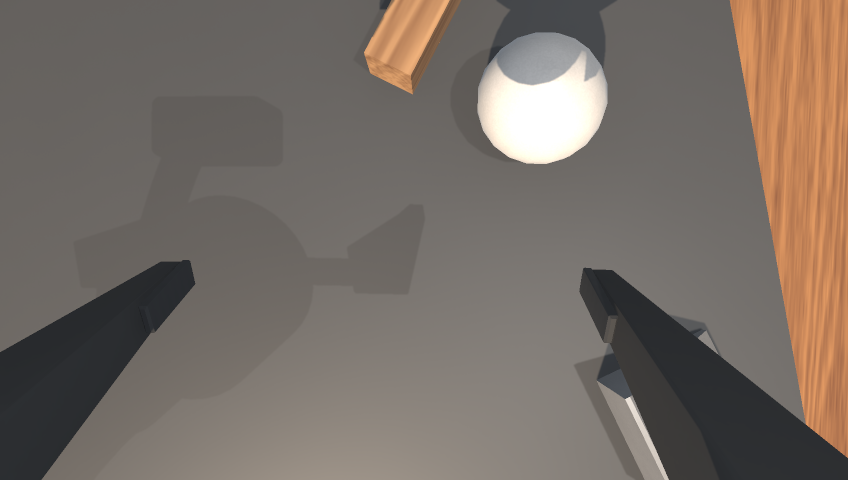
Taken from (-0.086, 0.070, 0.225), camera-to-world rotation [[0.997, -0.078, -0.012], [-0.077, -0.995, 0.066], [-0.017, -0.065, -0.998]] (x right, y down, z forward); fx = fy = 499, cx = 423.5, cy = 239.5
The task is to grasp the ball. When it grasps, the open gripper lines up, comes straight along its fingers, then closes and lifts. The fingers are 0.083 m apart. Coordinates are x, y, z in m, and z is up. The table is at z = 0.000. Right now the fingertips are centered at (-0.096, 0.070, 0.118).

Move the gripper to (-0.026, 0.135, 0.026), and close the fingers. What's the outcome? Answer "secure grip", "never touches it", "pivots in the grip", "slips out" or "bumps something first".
secure grip

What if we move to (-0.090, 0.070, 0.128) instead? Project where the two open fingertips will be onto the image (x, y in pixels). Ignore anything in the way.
(199, 269) and (628, 277)

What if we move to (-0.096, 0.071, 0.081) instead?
(253, 267) and (542, 272)

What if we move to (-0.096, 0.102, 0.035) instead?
(292, 187) and (507, 191)

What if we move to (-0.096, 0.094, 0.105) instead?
(211, 172) and (553, 177)

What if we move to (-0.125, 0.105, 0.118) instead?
(55, 124) and (431, 129)

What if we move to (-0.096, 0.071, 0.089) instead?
(243, 266) and (548, 272)

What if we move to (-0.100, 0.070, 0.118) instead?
(175, 273) and (561, 280)

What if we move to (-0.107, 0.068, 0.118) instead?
(141, 281) and (529, 289)
